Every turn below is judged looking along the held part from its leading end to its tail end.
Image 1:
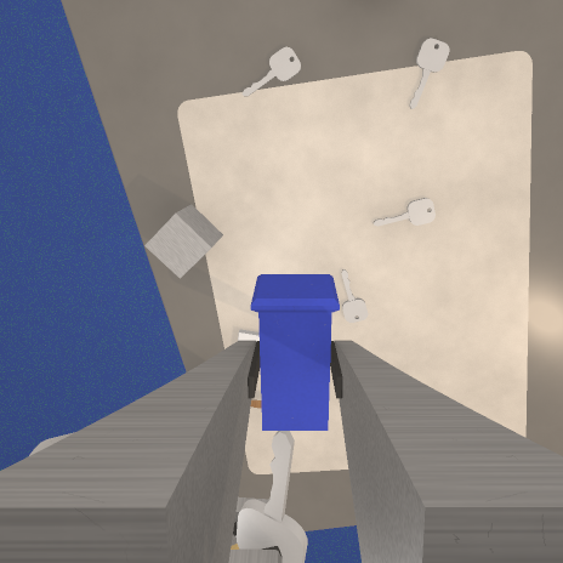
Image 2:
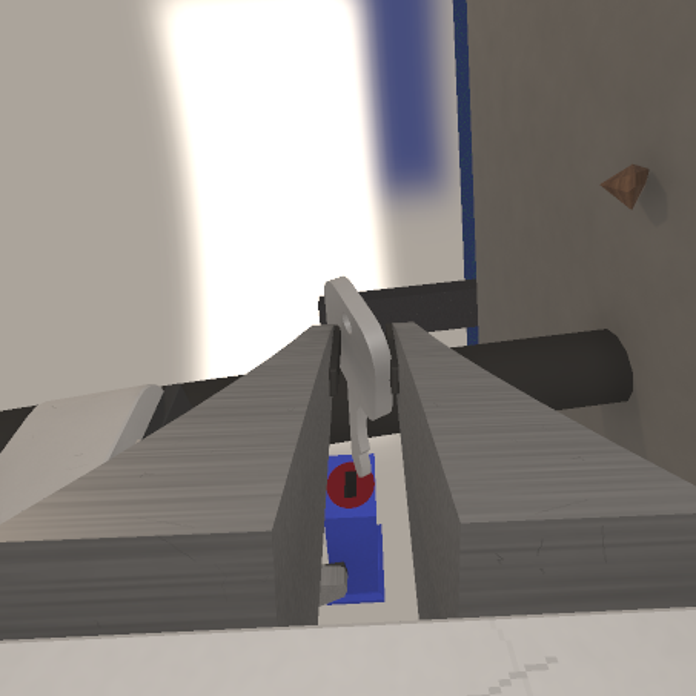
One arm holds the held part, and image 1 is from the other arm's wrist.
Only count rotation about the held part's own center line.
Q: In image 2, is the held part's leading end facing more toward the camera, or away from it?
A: away

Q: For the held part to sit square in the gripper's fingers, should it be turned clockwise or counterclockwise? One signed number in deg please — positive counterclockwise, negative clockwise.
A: 24.7
